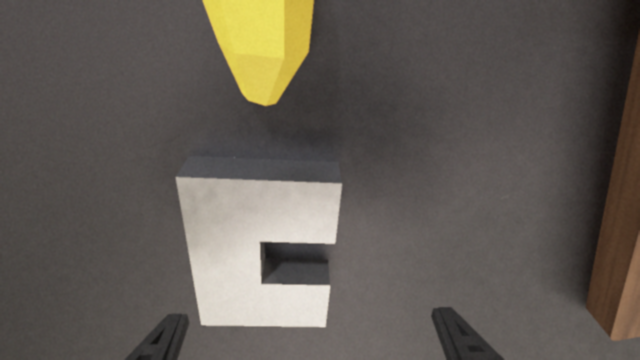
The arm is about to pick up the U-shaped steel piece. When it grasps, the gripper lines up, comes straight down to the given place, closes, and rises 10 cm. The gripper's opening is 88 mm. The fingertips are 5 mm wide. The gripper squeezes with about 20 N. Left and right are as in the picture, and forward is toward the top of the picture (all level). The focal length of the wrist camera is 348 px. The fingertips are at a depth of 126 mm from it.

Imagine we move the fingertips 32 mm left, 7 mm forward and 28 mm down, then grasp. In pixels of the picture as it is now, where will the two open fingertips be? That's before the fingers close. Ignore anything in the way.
(127, 250) and (338, 246)

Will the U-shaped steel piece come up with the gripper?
Yes
